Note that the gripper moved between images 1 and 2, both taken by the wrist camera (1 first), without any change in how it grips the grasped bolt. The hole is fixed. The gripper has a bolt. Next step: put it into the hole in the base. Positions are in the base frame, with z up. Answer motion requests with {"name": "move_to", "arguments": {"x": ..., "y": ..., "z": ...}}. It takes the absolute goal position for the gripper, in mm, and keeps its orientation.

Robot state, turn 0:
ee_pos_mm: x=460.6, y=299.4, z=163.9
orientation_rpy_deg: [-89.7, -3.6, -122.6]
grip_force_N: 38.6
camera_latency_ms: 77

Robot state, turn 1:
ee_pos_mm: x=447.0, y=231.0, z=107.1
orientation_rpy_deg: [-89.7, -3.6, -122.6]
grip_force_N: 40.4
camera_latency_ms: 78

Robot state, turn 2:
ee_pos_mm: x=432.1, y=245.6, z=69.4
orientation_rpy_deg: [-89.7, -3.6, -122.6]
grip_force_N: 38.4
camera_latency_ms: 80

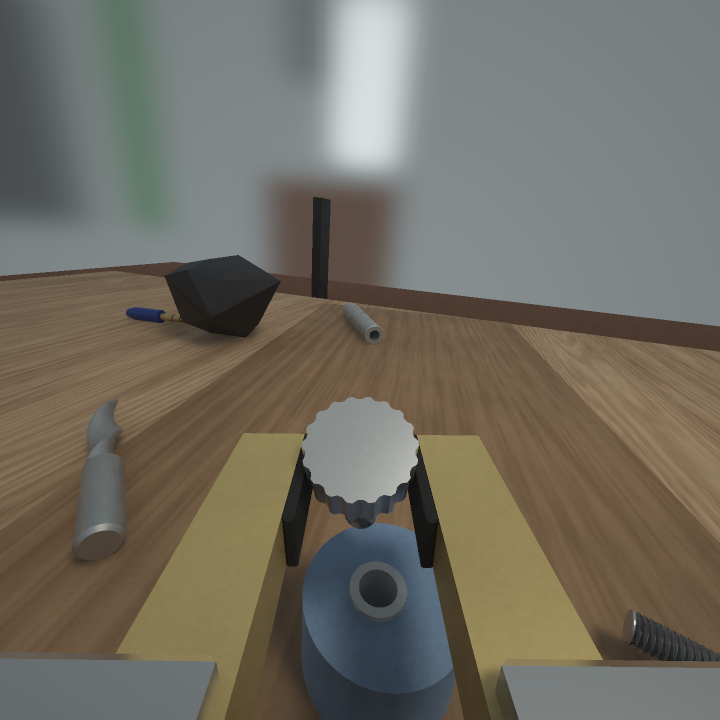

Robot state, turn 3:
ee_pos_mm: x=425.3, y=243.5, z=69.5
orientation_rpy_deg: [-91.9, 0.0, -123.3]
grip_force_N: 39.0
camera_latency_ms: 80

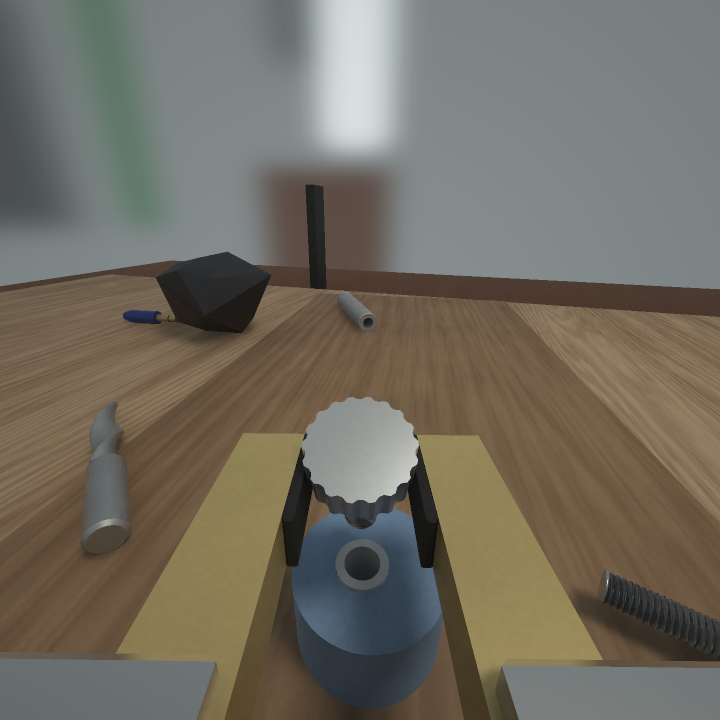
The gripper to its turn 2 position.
{"name": "move_to", "arguments": {"x": 432.1, "y": 245.6, "z": 69.4}}
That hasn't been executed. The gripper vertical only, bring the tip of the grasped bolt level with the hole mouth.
{"name": "move_to", "arguments": {"x": 425.3, "y": 243.5, "z": 58.2}}
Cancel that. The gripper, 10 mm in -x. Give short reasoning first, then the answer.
Now at x=425.3, y=243.5, z=69.5
Move by x=-10.0, y=0.0, z=0.0
x: 425.3 - 10.0 = 415.3
y: 243.5 + 0.0 = 243.5
z: 69.5 + 0.0 = 69.5
Answer: {"name": "move_to", "arguments": {"x": 415.3, "y": 243.5, "z": 69.5}}
